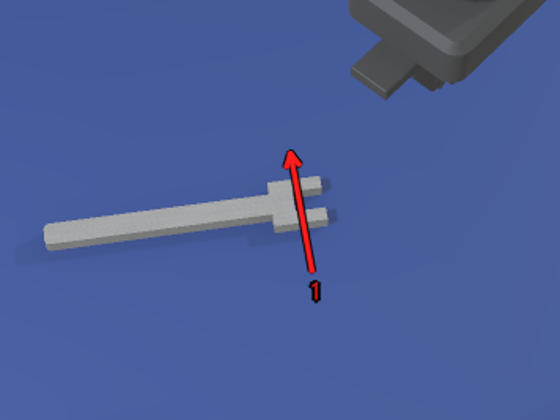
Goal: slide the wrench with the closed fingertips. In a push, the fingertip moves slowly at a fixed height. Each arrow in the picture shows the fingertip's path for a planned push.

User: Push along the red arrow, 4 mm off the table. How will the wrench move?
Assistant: It slides, and turns counterclockwise by about 35° (seen from above).
